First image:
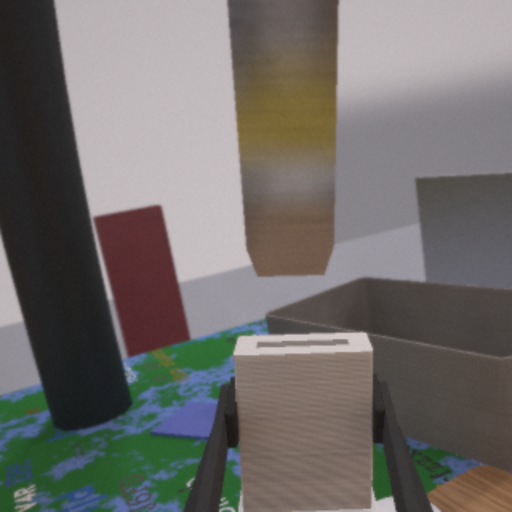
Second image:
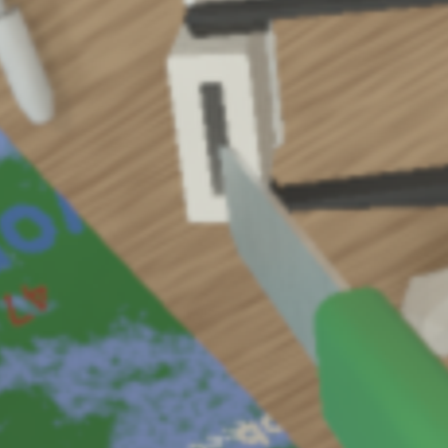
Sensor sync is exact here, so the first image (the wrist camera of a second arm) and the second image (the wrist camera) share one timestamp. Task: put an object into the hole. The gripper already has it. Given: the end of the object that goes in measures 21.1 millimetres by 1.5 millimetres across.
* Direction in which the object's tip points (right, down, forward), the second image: [-0.42, -0.43, 0.80]
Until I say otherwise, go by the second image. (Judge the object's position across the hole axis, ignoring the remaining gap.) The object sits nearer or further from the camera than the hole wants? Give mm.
Further, 1 mm.
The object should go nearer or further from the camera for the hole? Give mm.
Nearer, 1 mm.
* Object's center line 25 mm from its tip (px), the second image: x=262, y=235
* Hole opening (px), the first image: x=302, y=343
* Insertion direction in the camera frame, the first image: [0.03, 0.97, 0.25]
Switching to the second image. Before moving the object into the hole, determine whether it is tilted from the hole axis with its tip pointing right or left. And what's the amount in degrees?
18.0° left
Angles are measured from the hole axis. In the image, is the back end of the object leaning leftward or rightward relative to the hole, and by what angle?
Rightward, 18.0°
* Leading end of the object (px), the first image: x=290, y=275
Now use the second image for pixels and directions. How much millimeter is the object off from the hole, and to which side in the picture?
4 mm to the right
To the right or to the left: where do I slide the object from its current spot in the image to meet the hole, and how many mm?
To the left, 4 mm
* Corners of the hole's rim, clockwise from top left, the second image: x=198, y=82, x=222, y=81, x=235, y=196, x=212, y=197
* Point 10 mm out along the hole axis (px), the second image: x=212, y=158
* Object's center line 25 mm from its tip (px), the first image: x=288, y=179
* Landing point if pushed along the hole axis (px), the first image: x=293, y=347
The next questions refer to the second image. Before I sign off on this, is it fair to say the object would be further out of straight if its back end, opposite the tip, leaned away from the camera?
No
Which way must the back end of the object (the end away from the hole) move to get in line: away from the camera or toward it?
Away from the camera
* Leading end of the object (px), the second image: x=226, y=187
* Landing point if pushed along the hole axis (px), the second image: x=234, y=152
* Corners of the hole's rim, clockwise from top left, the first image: x=257, y=341, x=347, y=339, x=349, y=344, x=256, y=347
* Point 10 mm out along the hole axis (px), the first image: x=301, y=306
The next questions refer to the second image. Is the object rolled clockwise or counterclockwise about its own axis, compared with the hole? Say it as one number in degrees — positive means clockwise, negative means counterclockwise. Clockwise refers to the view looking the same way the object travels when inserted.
0.0
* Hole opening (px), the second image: x=217, y=140
